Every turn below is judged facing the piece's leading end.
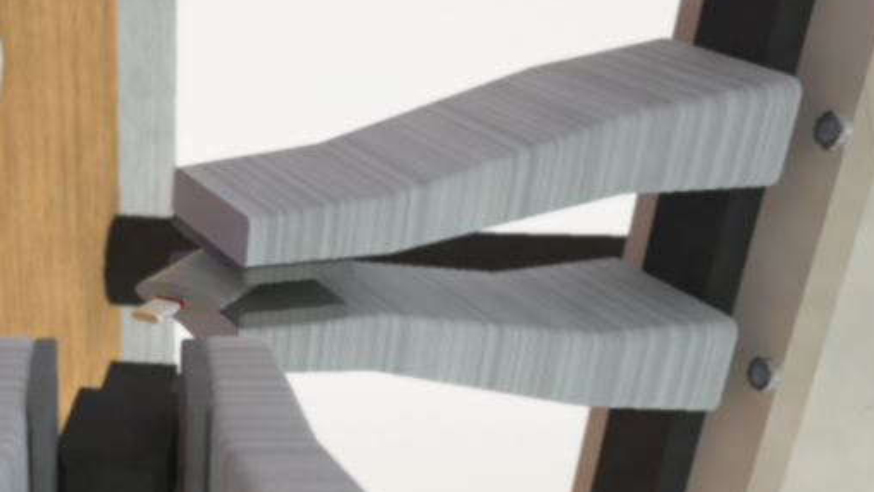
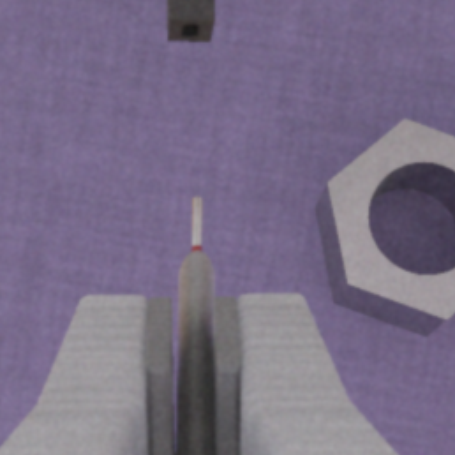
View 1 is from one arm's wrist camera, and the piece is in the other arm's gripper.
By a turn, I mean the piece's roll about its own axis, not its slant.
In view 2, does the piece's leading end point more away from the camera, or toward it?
Away
